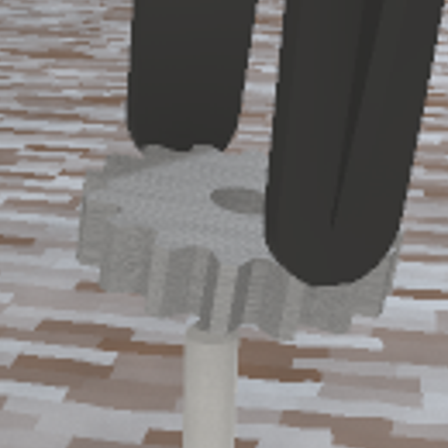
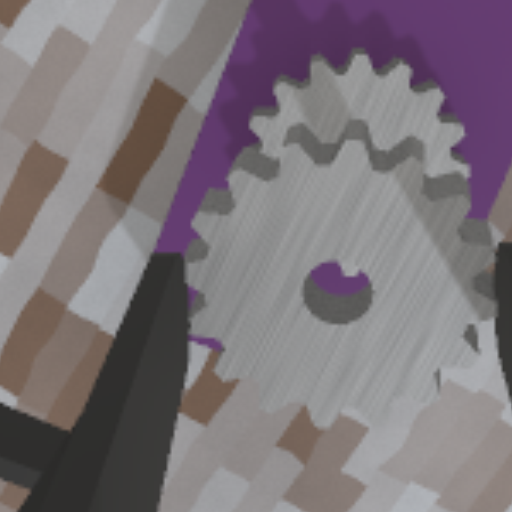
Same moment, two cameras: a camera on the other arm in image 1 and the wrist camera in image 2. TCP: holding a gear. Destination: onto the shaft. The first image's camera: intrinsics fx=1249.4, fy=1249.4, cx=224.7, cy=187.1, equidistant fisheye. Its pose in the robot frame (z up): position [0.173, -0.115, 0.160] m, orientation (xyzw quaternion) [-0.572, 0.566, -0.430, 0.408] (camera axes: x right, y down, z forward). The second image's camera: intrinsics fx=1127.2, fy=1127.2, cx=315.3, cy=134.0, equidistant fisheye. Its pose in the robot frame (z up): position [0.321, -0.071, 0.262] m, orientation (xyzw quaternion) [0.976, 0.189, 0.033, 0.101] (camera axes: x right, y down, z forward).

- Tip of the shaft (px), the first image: [212, 325]
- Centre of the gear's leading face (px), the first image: [233, 263]
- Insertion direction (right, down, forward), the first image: [-0.03, 0.95, 0.30]
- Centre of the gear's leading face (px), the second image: [341, 265]
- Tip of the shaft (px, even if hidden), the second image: [373, 236]
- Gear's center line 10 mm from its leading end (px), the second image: [337, 292]
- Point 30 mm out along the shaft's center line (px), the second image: [388, 298]
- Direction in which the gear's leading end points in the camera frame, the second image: [0.08, -0.30, 0.95]
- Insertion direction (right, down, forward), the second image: [-0.03, -0.21, 0.98]
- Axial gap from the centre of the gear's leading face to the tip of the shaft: 12.6 mm
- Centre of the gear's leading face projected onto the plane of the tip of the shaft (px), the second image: [338, 241]
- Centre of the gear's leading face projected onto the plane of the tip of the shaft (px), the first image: [231, 339]
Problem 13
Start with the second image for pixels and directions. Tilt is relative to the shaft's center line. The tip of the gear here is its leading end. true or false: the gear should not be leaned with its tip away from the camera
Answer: false
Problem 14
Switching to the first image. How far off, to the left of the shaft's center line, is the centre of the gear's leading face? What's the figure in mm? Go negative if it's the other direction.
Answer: -3.0
